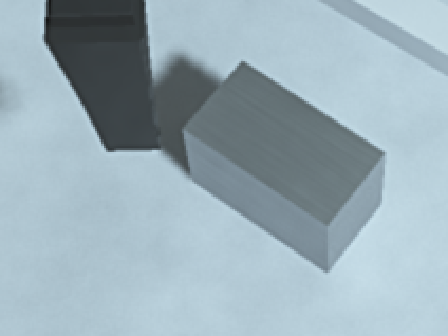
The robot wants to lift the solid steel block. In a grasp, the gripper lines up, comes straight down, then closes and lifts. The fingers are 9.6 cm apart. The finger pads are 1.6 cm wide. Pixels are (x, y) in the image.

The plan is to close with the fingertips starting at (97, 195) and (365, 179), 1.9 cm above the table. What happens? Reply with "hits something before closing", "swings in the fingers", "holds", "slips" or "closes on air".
hits something before closing
